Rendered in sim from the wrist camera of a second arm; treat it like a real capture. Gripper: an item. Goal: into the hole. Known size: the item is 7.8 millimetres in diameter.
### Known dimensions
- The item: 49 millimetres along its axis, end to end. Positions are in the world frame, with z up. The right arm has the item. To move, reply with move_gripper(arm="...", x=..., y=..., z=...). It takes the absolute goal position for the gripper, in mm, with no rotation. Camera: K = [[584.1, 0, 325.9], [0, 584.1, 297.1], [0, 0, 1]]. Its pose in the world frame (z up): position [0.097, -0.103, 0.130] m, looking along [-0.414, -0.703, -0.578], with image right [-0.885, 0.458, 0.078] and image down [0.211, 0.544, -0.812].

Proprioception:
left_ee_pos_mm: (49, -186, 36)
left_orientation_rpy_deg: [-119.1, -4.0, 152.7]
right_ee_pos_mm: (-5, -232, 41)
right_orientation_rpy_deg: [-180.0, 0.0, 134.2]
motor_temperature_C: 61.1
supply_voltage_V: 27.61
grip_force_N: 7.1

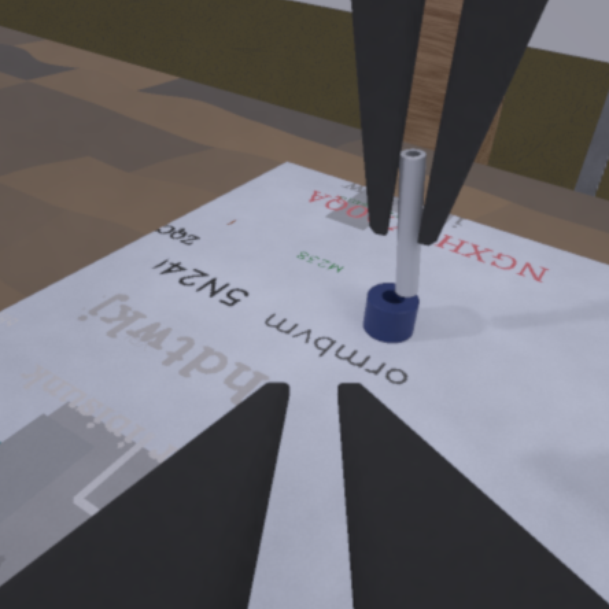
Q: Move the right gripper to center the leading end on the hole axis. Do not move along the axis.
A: move_gripper(arm="right", x=-3, y=-236, z=41)
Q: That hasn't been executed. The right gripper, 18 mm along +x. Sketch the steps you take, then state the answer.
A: Now at (-5, -232, 41)
Move by (18, 0, 0)
x: -5 + 18 = 13
y: -232 + 0 = -232
z: 41 + 0 = 41
=> move_gripper(arm="right", x=13, y=-232, z=41)
